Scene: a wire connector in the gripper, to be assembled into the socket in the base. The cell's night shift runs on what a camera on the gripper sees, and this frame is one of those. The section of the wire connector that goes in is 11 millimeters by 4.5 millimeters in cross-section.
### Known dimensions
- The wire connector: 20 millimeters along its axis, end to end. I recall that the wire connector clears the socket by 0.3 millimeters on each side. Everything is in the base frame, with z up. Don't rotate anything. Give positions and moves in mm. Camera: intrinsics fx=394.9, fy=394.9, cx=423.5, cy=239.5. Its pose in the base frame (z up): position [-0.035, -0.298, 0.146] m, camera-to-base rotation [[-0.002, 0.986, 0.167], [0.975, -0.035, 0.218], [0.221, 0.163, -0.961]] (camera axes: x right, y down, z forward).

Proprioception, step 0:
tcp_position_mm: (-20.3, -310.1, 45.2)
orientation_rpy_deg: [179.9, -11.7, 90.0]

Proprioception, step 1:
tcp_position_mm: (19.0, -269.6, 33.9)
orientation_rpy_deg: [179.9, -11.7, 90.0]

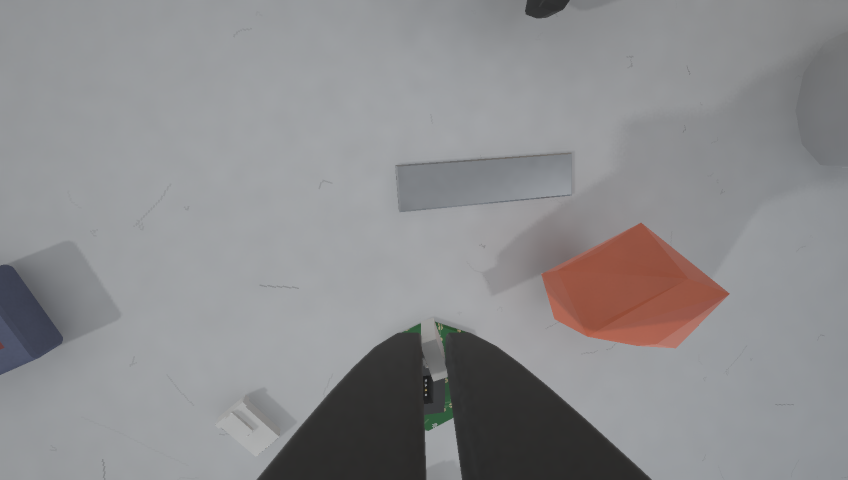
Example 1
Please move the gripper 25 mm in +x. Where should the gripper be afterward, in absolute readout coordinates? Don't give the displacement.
(44.0, -269.6, 33.9)

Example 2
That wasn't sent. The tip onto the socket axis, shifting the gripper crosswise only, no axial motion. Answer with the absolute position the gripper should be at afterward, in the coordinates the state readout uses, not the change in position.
(45.9, -269.0, 33.9)
